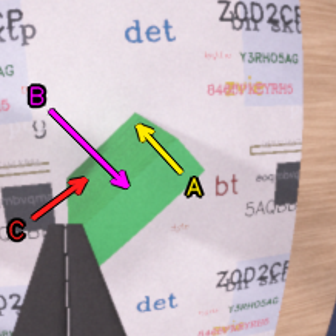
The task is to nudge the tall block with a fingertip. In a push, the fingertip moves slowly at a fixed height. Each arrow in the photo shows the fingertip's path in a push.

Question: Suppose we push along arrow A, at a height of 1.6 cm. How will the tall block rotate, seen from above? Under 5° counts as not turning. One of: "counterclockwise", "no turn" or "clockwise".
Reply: counterclockwise
